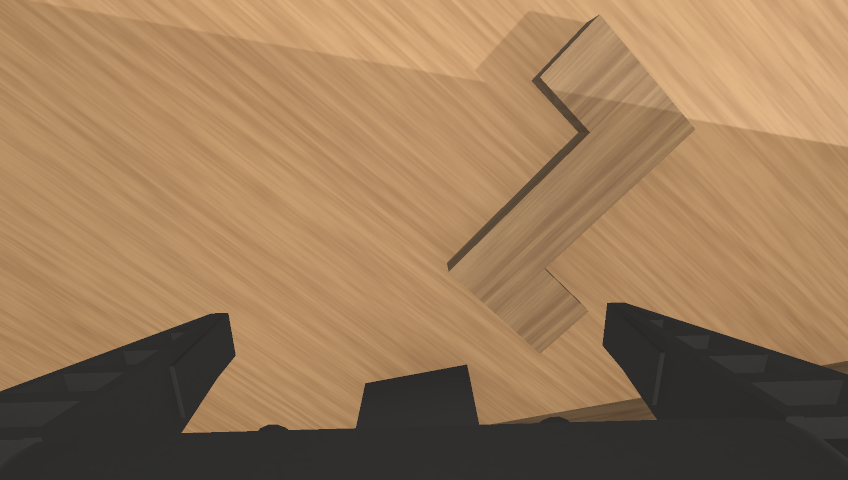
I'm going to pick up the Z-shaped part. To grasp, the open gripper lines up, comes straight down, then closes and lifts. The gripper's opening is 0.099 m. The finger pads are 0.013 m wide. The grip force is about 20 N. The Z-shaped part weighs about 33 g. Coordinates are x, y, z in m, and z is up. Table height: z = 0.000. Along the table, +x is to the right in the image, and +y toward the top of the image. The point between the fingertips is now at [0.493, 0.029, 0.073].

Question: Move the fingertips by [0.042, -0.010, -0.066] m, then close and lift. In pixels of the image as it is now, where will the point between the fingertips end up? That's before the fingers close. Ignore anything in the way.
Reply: [516, 274]

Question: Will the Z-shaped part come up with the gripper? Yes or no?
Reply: Yes

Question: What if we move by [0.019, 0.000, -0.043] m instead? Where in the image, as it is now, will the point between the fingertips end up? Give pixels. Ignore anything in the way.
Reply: [470, 271]

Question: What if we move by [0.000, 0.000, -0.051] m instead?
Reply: [419, 264]

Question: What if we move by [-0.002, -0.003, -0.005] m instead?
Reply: [411, 330]

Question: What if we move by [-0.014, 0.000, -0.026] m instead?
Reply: [377, 290]

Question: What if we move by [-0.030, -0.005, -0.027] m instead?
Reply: [329, 301]

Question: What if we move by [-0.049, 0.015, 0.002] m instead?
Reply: [223, 278]
